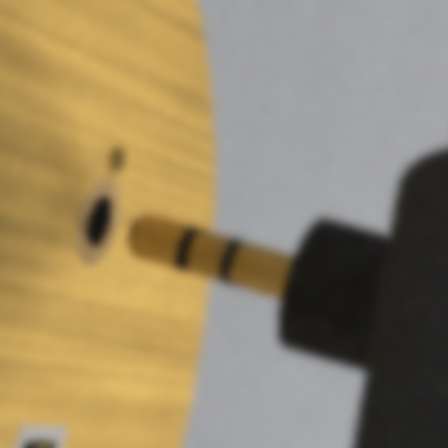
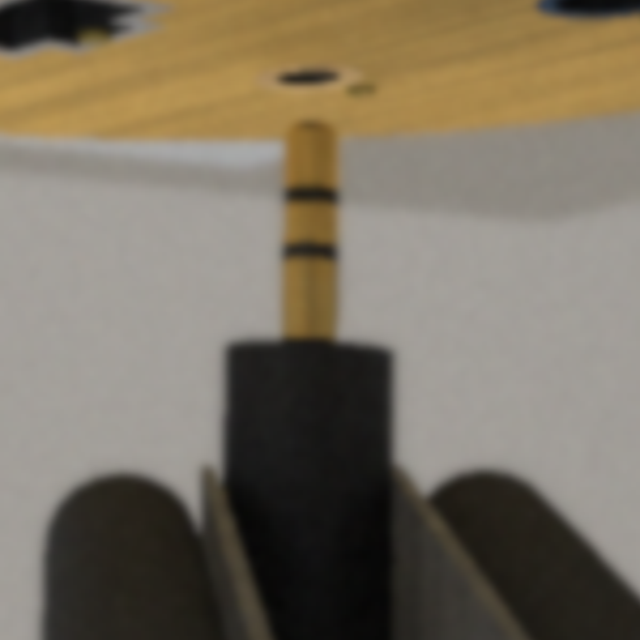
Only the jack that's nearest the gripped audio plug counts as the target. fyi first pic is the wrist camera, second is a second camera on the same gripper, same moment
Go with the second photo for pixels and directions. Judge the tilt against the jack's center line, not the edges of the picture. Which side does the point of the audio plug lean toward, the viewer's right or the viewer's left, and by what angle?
The viewer's right, 3.6°
